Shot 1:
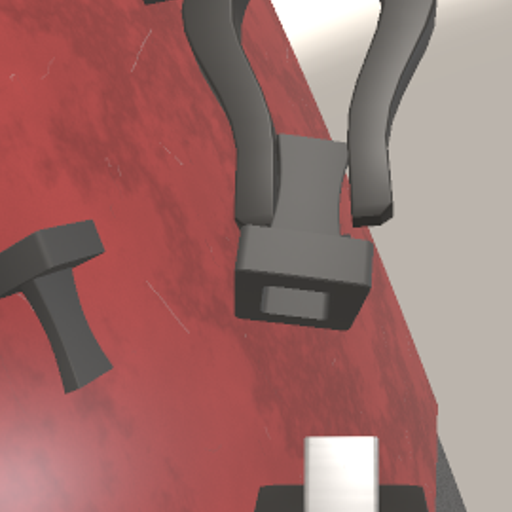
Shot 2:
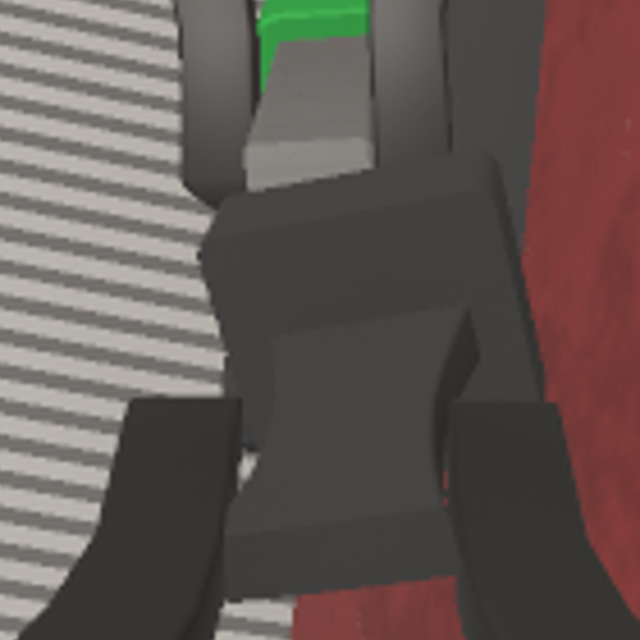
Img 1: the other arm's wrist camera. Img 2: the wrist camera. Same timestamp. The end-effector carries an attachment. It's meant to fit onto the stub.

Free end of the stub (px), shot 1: (341, 442)
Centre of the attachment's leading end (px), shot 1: (297, 303)
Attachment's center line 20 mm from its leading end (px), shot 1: (307, 207)
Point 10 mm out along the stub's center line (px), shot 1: (341, 385)
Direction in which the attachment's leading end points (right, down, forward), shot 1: [-0.07, 0.97, -0.24]
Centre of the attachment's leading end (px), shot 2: (385, 299)
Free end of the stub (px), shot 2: (310, 199)
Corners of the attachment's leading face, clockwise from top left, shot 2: (213, 197), (494, 143), (550, 396), (286, 437)
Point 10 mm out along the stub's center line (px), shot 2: (303, 240)
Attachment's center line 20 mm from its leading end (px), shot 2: (358, 430)
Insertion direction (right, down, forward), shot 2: [0.09, -0.36, 0.93]
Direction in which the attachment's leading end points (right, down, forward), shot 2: [0.16, -0.39, 0.91]
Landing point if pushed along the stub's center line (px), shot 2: (391, 186)
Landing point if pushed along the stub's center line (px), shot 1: (294, 441)
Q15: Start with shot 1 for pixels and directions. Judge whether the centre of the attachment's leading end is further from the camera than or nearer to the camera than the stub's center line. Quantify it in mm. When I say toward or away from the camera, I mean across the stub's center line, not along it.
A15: 0.5 mm nearer
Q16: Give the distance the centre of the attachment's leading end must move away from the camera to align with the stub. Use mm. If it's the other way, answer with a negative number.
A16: 0.5
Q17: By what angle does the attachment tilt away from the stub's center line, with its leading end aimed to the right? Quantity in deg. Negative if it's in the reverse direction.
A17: -4
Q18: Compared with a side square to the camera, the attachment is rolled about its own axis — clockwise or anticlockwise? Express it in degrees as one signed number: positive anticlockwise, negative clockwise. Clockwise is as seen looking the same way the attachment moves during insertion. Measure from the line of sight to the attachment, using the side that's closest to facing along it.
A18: 3
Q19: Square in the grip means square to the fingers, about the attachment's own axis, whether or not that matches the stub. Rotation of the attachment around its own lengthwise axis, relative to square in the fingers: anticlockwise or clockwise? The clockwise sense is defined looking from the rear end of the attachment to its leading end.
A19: Anticlockwise
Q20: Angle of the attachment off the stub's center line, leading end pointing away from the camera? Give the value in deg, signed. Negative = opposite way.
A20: -1
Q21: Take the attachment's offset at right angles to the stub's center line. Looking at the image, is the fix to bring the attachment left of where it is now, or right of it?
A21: The fix is to bring it right.
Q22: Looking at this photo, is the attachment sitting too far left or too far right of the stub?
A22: It's sitting too far left.
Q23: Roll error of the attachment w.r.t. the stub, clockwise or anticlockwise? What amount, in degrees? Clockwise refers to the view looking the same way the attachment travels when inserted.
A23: 9° anticlockwise
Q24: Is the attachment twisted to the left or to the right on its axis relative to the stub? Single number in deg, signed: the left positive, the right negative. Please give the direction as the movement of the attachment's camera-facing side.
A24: -9
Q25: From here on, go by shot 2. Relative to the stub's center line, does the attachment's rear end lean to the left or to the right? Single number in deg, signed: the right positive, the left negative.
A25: -4
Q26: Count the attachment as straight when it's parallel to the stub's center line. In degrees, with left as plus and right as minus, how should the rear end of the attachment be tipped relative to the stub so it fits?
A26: -4°
